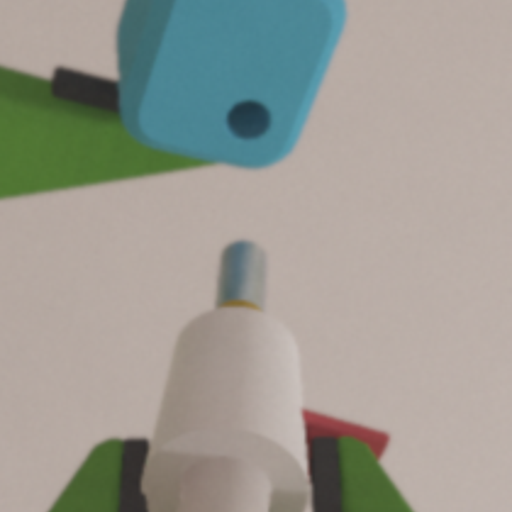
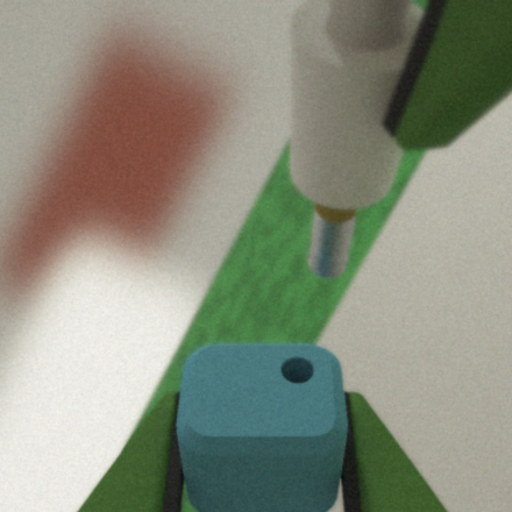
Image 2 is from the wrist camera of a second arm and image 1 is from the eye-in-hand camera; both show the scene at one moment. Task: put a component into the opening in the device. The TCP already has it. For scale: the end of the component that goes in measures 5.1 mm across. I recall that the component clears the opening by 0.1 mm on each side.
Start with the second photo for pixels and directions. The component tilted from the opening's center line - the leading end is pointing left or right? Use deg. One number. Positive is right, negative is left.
-2.7
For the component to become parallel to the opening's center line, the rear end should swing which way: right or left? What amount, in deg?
left, 2.7°
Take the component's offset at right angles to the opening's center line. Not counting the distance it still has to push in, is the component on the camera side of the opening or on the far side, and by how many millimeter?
On the camera side, 2 mm.
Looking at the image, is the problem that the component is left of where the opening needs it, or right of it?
It's right of it.
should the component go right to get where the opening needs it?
no
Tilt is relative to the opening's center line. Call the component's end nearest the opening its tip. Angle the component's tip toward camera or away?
toward
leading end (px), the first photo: x=244, y=259
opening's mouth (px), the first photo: x=247, y=121
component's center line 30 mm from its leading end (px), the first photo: x=228, y=455
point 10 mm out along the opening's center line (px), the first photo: x=257, y=165
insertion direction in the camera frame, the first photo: [-0.11, -0.58, 0.81]
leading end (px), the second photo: x=326, y=264
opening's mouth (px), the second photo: x=297, y=369
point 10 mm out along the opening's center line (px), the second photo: x=299, y=327
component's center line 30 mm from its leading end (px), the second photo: x=358, y=68
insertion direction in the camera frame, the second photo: [0.00, 0.73, 0.68]
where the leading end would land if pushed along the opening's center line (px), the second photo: x=317, y=380
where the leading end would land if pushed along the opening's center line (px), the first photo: x=221, y=138
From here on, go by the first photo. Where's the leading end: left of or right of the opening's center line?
left
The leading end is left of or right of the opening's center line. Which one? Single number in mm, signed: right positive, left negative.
-3
